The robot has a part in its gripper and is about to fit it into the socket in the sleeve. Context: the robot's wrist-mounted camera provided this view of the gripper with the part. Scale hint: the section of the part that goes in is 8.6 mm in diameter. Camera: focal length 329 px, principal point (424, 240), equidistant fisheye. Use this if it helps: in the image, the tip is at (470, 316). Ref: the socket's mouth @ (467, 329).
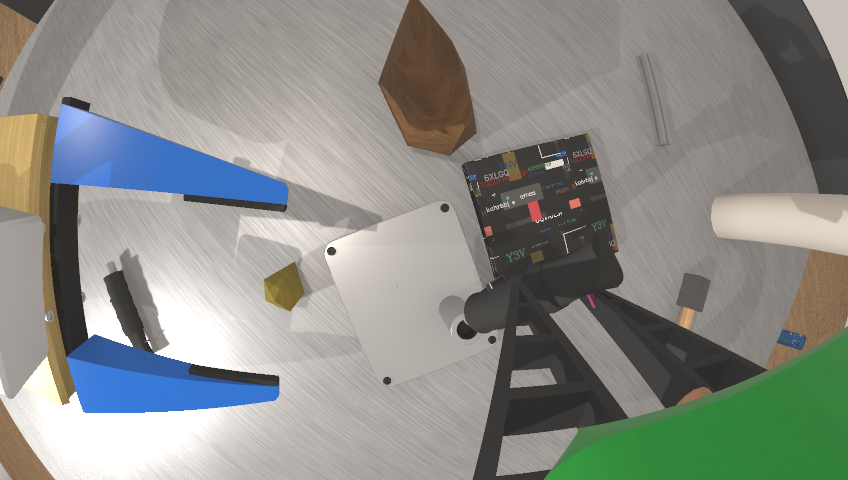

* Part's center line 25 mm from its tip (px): (505, 303)
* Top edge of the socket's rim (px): (467, 319)
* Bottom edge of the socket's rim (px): (467, 339)
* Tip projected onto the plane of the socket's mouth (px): (467, 313)
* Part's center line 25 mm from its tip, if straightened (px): (486, 334)
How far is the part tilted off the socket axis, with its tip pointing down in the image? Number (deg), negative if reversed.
25
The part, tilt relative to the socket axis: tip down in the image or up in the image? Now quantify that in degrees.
25° down
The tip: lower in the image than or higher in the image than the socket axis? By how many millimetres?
7.8 mm higher
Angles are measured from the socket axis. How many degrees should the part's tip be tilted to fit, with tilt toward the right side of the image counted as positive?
19°
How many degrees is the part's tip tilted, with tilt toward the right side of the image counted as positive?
-19°
